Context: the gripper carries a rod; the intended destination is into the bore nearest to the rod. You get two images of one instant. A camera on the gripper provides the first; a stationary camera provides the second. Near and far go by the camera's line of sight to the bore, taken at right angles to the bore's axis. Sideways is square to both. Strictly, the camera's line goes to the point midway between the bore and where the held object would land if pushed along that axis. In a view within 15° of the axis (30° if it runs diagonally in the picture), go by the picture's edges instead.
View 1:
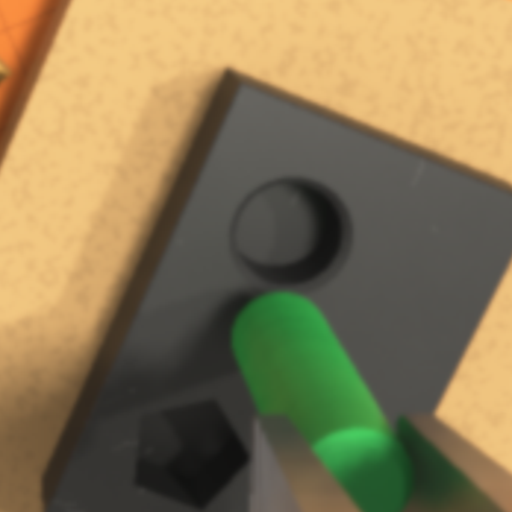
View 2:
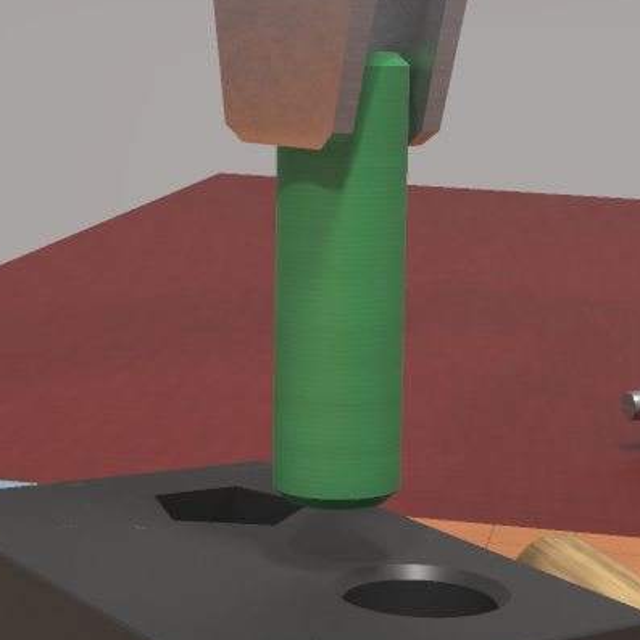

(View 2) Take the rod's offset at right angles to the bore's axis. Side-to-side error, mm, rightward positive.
-9.7 mm
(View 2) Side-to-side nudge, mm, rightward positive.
9.7 mm
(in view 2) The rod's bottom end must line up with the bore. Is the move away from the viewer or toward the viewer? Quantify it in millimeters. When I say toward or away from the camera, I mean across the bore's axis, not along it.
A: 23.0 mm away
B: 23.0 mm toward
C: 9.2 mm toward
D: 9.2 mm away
C
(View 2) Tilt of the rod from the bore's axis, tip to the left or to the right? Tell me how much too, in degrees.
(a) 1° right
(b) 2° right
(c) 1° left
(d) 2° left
b
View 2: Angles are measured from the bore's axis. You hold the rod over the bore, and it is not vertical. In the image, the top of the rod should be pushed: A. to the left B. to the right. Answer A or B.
B
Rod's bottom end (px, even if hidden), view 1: [277, 333]
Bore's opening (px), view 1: [291, 237]
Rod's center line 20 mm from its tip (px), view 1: [305, 387]
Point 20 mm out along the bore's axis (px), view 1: [318, 276]
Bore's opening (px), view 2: [421, 589]
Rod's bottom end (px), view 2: [336, 497]
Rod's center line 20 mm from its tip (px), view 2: [339, 318]
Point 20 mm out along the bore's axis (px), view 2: [432, 405]
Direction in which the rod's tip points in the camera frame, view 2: [-0.02, 0.99, 0.10]
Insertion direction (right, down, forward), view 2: [-0.06, 0.99, 0.11]
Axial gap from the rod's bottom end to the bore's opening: 7.2 mm
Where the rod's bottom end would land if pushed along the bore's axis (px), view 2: [332, 561]
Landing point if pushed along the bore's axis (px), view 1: [269, 317]
